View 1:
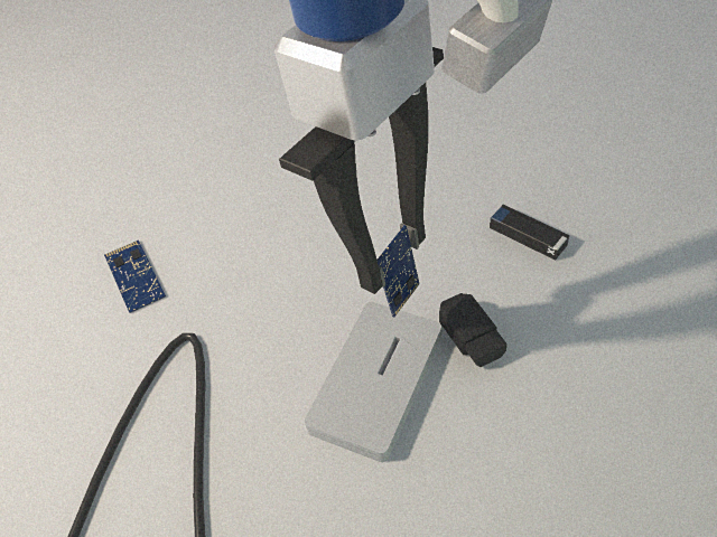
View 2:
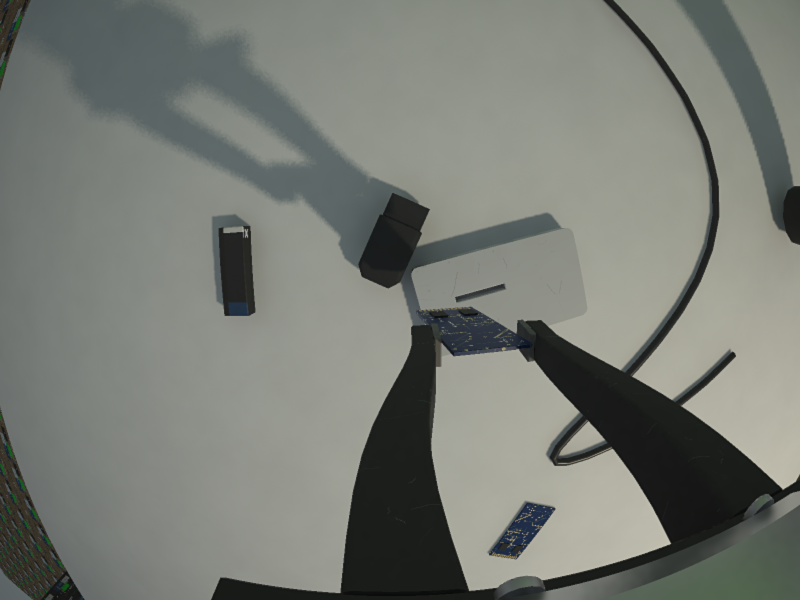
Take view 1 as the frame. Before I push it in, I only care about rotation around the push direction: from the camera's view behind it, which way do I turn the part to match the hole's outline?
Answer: Counterclockwise
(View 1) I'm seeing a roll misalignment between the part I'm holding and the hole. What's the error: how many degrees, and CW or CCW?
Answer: 14° CW
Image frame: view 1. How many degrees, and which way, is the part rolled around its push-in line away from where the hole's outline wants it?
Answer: 14° clockwise.
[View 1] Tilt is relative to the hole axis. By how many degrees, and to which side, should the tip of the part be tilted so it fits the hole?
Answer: 6° to the left
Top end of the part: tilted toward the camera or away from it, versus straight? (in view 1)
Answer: Toward
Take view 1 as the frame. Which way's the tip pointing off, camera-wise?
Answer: Away from the camera.
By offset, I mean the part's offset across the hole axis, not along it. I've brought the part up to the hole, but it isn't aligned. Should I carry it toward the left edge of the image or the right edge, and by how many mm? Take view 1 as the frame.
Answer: The left edge, 13.2 mm
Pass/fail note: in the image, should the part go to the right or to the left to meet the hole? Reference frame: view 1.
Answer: To the left
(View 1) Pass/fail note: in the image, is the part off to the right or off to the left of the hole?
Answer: Off to the right
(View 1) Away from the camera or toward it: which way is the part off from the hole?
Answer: away
